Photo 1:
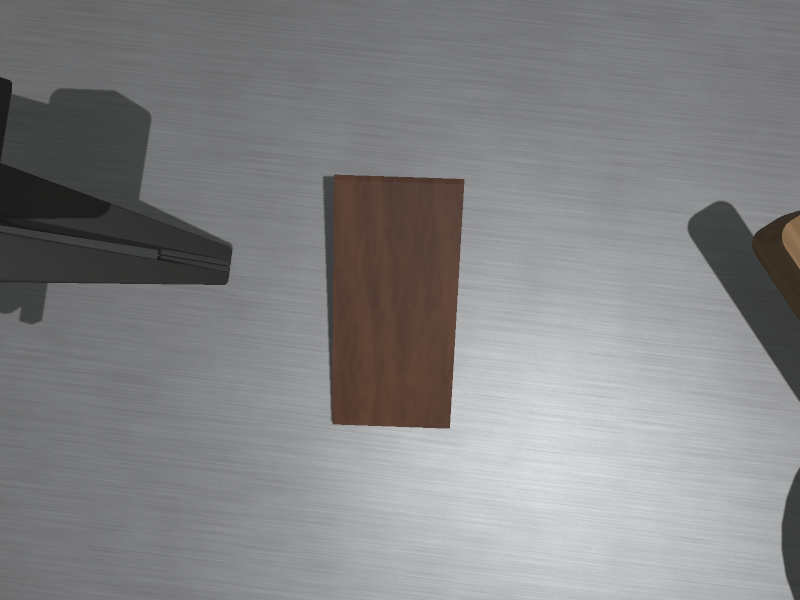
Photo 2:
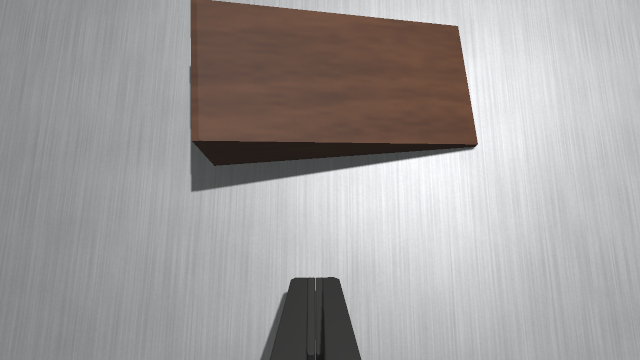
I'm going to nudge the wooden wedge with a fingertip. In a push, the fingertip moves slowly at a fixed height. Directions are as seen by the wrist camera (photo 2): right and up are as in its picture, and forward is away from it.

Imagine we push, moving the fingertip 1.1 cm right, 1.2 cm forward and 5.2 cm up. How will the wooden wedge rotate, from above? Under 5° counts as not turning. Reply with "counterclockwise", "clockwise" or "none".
counterclockwise

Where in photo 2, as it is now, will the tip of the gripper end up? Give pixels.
[347, 117]

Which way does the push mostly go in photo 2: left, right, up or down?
up
